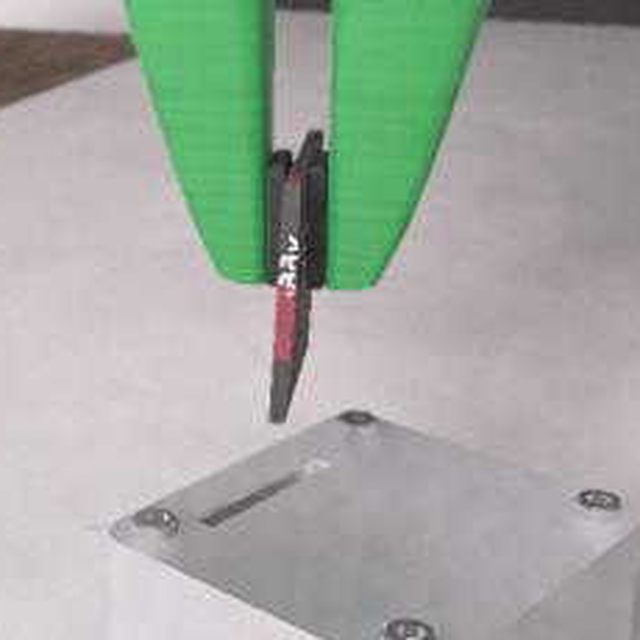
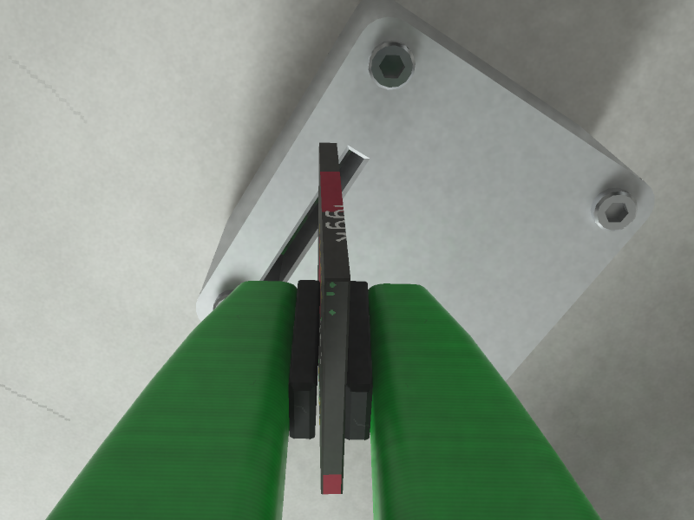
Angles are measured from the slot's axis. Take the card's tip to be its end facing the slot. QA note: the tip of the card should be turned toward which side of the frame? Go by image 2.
Right
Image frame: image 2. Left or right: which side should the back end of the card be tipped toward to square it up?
Left
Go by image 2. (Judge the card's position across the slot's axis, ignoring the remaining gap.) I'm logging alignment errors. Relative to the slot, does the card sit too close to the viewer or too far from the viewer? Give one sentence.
It sits too close to the viewer.
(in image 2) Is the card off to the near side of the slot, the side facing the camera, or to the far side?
near
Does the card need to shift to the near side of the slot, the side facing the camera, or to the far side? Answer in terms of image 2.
far
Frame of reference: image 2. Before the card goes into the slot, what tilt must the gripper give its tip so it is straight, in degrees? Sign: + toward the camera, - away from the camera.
-3.6°
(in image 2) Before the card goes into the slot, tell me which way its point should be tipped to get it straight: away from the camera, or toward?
Away
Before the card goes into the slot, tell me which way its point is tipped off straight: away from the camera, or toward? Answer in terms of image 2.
Toward
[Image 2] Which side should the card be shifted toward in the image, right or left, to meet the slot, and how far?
Left, 2.1 mm
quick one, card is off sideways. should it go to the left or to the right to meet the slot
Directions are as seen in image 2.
to the left
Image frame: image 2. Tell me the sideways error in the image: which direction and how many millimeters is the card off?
Right, 2.1 mm
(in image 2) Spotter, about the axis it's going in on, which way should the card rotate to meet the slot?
Clockwise
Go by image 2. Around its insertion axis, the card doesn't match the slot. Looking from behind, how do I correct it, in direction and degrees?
Clockwise by 30.8°
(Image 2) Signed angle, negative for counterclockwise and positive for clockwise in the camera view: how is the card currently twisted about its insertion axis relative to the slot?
-30.8°
